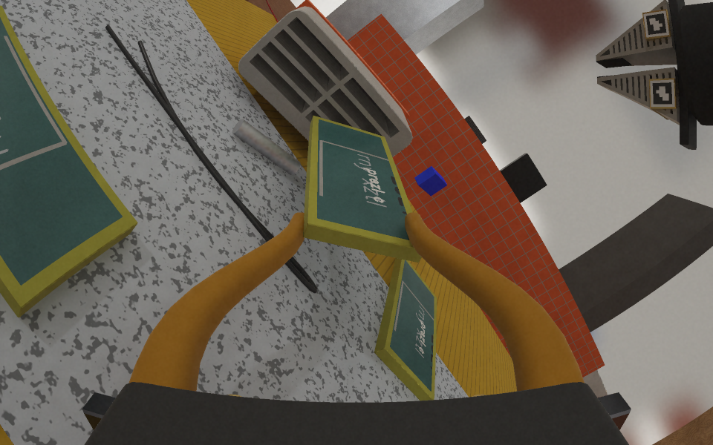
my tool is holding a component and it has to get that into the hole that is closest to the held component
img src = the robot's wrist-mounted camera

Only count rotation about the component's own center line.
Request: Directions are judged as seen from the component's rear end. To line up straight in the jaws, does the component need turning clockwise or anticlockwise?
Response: anticlockwise
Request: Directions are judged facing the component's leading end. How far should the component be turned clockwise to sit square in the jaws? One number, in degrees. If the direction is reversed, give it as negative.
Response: 20
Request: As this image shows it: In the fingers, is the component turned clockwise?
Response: yes
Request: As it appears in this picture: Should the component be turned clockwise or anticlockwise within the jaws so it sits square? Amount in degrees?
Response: anticlockwise, 20°
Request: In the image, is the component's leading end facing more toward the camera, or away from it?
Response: away
